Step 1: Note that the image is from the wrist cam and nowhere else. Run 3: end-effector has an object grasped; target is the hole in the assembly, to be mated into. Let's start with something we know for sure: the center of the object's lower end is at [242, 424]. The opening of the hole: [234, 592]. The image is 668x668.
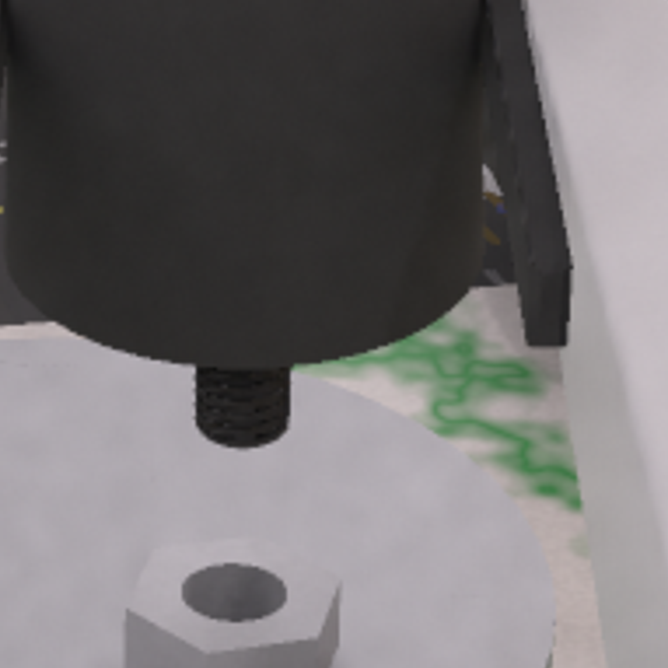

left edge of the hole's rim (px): [181, 590]
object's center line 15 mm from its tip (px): [243, 212]
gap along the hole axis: 9 mm
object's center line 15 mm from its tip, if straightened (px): [249, 203]

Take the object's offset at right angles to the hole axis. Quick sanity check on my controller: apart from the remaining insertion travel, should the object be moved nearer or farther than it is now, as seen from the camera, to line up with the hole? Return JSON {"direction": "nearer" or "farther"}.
{"direction": "nearer"}

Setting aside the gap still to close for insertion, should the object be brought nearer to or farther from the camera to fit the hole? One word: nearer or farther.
nearer

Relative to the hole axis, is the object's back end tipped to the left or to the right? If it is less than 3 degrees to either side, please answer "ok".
ok

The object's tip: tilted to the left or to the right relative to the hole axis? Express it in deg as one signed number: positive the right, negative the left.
+1

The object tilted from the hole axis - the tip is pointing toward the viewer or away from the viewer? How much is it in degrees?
4 degrees away
